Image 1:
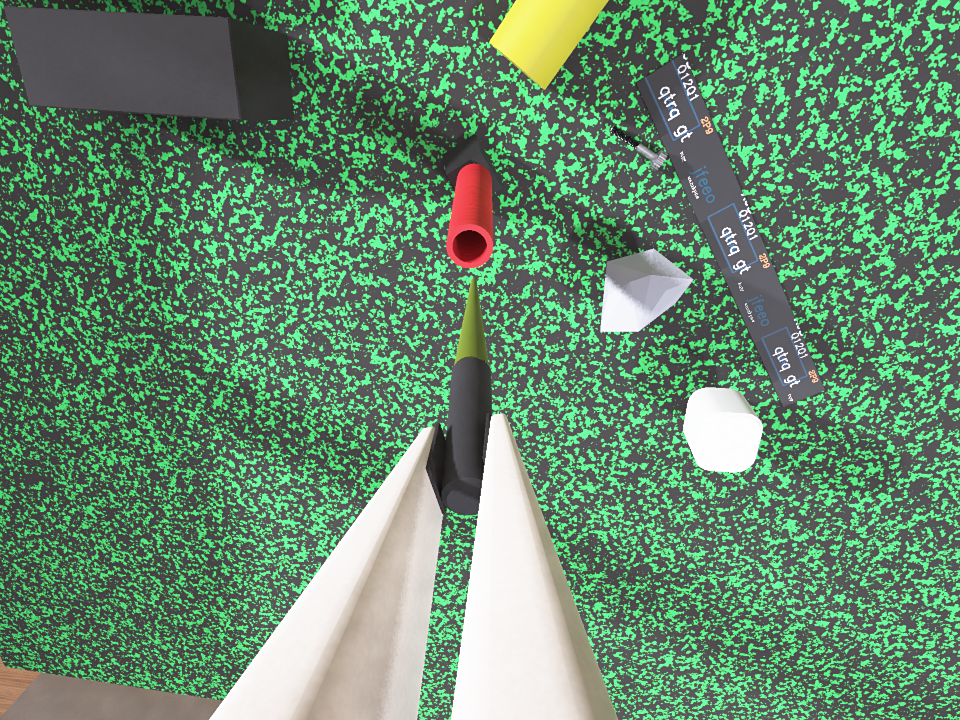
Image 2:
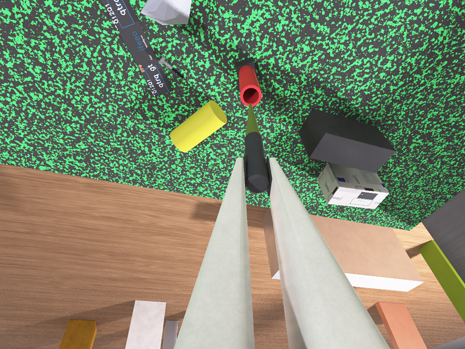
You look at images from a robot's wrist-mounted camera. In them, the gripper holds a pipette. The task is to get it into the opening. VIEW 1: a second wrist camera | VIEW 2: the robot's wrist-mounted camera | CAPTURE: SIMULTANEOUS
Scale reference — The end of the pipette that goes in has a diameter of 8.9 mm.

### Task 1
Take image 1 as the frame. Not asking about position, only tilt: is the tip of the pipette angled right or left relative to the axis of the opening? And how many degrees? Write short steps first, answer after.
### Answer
Tip at (474, 280)
50 mm back along its center line: (471, 362)
If it were straight, that would be at (469, 368)
The difference has a component of 1.5 px right
At about 4.01 px/mm, that's 1.5 / 4.01 = 0.4 mm
Its tail end leans asin(0.4 / 50) = 0° that way
Answer: 0°
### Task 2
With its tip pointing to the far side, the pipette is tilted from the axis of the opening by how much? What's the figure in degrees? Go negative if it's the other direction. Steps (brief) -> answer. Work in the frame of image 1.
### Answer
Tip at (474, 280)
50 mm back along its center line: (471, 362)
If it were straight, that would be at (469, 368)
The difference has a component of 6.1 px to the near side
At about 3.29 px/mm, that's 6.1 / 3.29 = 1.9 mm
Its tail end leans asin(1.9 / 50) = 2° that way, so its tip points to the far side
Answer: 2
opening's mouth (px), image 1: (469, 246)
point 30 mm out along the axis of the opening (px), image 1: (467, 283)
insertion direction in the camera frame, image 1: [0.01, -0.56, 0.83]
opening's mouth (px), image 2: (250, 96)
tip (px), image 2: (250, 104)
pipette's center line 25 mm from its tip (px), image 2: (251, 118)
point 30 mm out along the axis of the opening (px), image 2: (253, 108)
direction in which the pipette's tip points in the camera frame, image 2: [0.03, -0.56, 0.83]
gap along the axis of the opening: 25.8 mm
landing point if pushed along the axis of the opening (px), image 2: (248, 94)
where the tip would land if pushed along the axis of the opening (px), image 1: (475, 249)
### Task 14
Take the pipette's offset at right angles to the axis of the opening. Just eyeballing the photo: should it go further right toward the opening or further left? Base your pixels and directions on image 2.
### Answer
It should go further right.
